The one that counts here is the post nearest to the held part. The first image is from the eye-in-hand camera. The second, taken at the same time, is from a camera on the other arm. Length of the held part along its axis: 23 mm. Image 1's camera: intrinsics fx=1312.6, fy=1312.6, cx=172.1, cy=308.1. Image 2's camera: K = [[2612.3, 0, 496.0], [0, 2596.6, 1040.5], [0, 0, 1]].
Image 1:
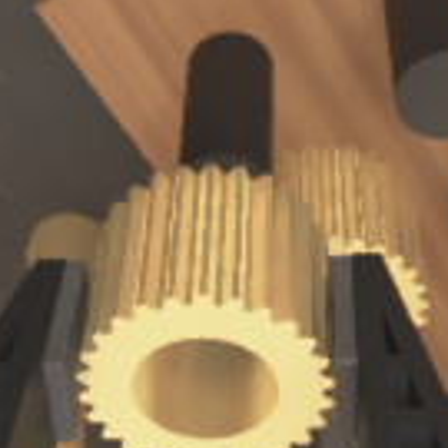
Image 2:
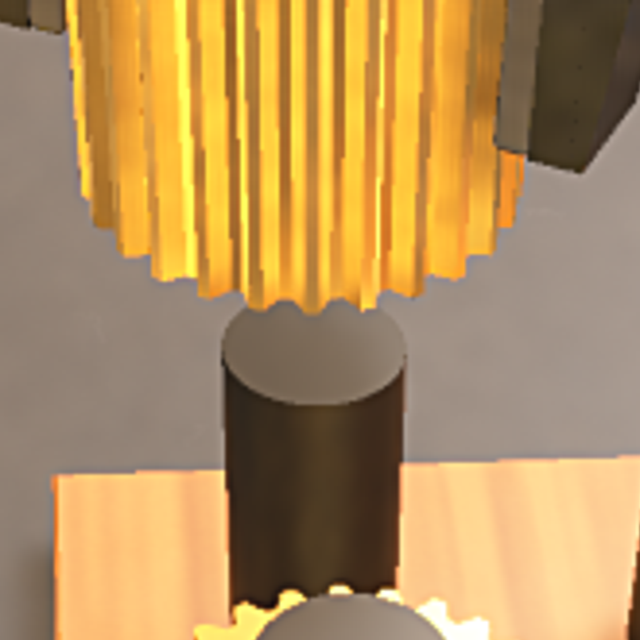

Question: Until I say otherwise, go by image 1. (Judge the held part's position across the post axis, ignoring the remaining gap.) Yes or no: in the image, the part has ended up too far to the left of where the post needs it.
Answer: Yes

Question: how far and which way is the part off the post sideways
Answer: 1.1 mm left

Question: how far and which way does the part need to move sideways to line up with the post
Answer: 1.1 mm right
